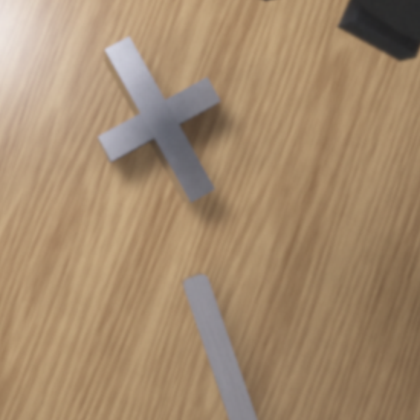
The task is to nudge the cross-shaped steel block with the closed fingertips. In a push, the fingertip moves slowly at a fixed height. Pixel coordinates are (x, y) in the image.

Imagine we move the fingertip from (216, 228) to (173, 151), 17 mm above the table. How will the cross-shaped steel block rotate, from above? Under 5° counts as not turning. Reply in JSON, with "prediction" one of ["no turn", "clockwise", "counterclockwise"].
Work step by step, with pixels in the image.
In the image, it goes mostly up.
The center of mass is at (156, 121).
The push's line passes through the center of mass.
Pushing up, through the center of mass, slides it with almost no turn.
Answer: {"prediction": "no turn"}
